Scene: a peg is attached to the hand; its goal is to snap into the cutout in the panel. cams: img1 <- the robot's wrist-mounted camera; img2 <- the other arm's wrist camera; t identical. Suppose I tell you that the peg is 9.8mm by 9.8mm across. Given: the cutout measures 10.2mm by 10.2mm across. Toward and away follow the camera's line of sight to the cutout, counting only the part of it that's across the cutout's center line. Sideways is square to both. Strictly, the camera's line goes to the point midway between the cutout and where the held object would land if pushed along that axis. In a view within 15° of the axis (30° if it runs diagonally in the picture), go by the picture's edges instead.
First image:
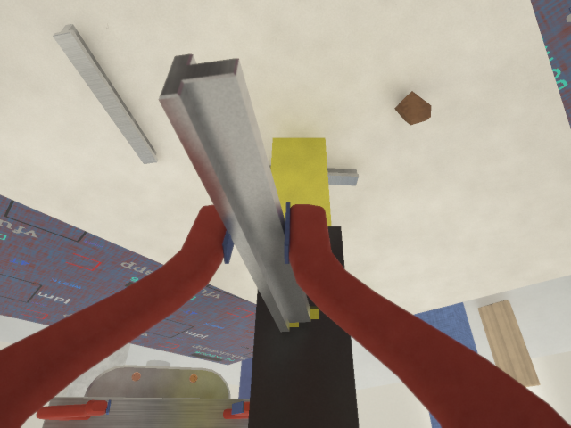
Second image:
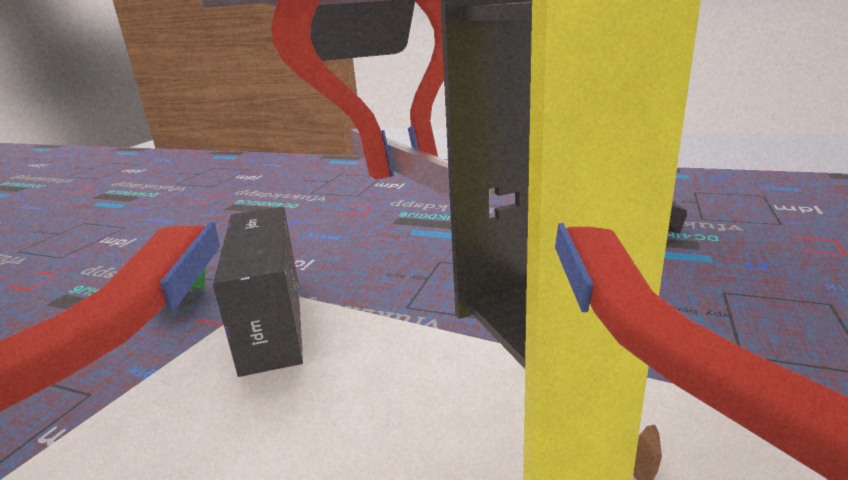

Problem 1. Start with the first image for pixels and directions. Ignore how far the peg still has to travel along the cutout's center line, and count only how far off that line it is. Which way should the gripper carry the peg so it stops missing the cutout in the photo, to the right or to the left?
It should carry it to the right.
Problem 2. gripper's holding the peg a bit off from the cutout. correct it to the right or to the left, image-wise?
to the right
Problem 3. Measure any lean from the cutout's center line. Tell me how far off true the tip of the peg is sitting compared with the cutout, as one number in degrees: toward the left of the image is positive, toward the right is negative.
-8°
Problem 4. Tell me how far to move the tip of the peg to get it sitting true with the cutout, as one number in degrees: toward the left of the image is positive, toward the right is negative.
8°
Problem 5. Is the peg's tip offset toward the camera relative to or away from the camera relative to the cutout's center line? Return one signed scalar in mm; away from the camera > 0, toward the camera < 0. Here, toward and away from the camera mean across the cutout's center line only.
-2.8
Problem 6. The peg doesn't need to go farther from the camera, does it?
Yes, it does.
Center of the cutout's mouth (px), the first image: [304, 312]
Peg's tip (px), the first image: [295, 316]
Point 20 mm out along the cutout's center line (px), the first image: [305, 286]
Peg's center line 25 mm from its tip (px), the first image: [282, 283]
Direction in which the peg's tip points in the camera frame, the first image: [0.15, 0.59, 0.79]
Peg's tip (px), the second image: [486, 190]
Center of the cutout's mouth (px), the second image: [500, 199]
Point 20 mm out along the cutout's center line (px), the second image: [469, 181]
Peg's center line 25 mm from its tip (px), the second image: [441, 171]
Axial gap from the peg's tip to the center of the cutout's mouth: 3.0 mm
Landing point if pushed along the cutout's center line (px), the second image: [491, 192]
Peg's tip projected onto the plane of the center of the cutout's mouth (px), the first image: [295, 320]
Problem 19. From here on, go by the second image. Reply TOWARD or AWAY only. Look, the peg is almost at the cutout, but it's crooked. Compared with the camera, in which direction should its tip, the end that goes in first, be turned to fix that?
TOWARD
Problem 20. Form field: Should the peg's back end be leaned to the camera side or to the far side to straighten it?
The back end should be leaned 7° to the far side.
